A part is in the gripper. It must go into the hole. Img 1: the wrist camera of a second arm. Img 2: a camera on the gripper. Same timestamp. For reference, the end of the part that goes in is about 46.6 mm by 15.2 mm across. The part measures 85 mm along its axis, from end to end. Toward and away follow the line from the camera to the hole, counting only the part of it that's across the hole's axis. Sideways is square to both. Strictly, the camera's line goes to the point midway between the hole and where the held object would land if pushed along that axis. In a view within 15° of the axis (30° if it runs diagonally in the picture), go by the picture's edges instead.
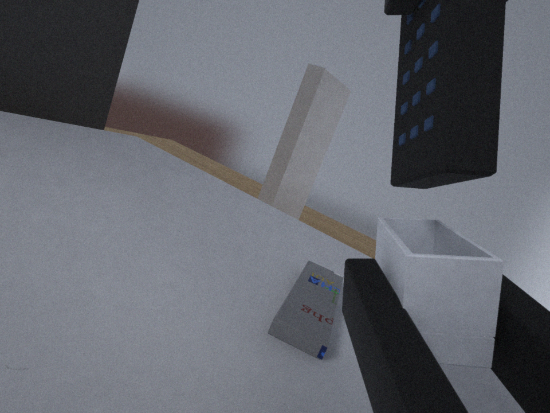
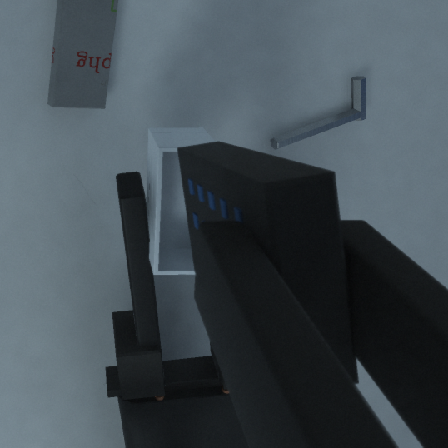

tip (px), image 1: x=433, y=182
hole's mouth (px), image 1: x=426, y=233
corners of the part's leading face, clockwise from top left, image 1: x=393, y=186, x=445, y=172, x=490, y=176, x=425, y=189
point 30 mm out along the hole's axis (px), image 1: x=433, y=141
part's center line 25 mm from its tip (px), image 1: x=438, y=111
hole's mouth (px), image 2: x=185, y=213
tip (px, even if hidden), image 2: x=205, y=206
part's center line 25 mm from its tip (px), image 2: x=226, y=222
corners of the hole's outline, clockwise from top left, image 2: x=162, y=151, x=215, y=151, x=207, y=270, x=158, y=271
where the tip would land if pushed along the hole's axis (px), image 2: x=196, y=190
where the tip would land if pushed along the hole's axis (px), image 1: x=429, y=228
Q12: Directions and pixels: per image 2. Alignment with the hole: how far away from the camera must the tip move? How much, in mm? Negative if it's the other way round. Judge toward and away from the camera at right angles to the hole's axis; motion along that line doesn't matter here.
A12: 6.7
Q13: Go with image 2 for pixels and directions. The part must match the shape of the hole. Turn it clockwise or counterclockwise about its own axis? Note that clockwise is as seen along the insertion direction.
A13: clockwise
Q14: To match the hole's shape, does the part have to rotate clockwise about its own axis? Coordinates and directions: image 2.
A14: yes
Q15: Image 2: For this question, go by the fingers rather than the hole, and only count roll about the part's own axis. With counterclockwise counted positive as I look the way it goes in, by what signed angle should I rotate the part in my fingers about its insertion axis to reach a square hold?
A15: -8°
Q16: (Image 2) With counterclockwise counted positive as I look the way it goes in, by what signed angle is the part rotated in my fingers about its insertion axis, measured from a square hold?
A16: 8°
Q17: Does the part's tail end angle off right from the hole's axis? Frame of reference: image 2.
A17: yes
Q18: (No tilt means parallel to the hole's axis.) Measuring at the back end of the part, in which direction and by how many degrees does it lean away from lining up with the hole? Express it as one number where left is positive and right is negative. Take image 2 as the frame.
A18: -7°
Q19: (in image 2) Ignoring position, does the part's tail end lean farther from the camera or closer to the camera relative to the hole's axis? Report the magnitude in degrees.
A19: 9 deg closer
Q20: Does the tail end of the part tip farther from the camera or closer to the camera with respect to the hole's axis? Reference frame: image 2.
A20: closer
